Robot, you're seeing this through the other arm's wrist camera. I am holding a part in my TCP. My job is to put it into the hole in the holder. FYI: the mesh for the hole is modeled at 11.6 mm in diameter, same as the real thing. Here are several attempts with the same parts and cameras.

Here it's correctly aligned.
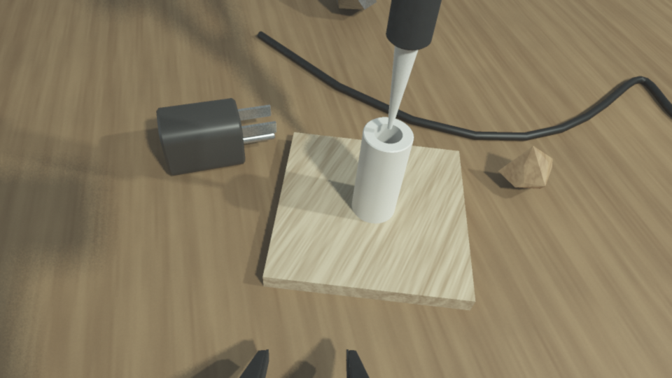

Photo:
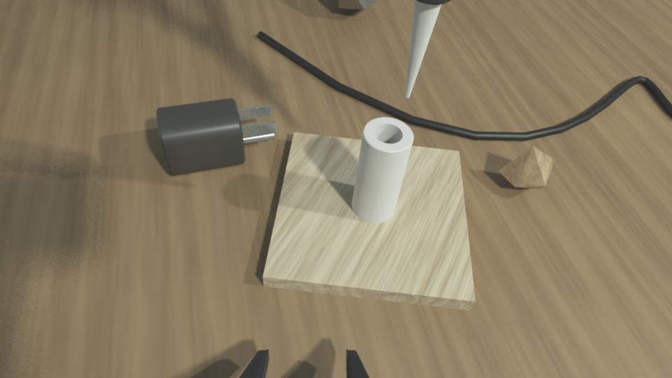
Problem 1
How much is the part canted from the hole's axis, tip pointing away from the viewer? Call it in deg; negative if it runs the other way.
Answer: 2
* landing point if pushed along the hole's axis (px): (396, 141)

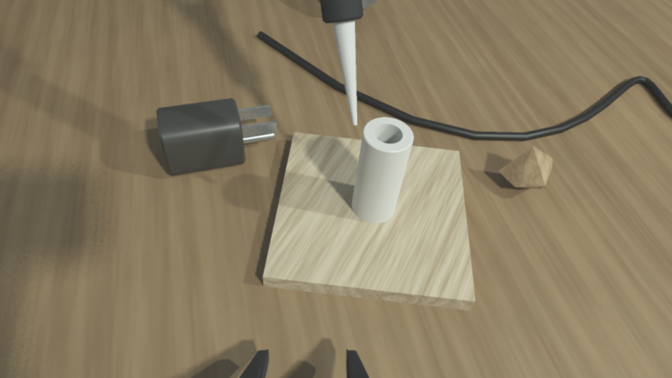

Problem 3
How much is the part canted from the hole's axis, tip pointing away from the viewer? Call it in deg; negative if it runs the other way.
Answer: -26
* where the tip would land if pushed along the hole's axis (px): (354, 125)

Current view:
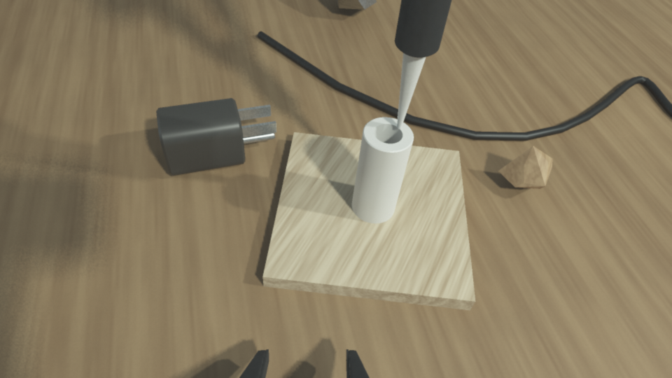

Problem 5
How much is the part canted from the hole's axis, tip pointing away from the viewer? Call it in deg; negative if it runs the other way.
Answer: 4
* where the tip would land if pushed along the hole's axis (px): (398, 128)

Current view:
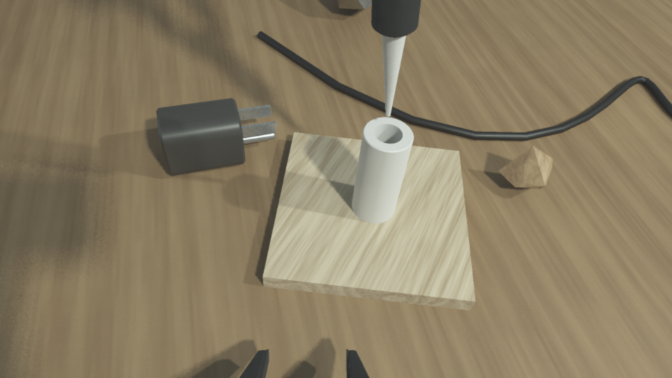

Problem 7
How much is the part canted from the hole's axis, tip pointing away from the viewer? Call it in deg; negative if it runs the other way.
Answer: 4
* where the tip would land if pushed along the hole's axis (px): (385, 128)

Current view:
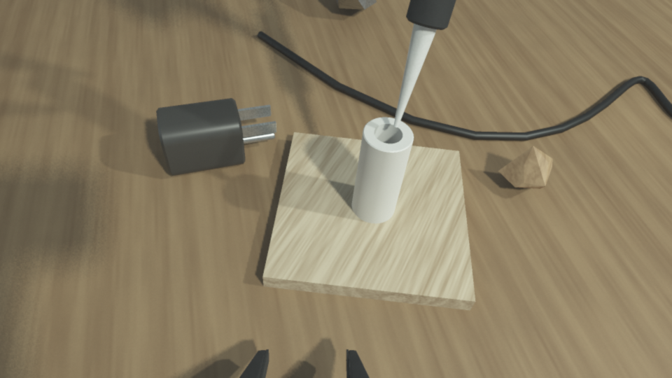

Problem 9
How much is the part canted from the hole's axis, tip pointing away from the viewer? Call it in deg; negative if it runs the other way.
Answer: -21
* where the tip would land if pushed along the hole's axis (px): (394, 132)
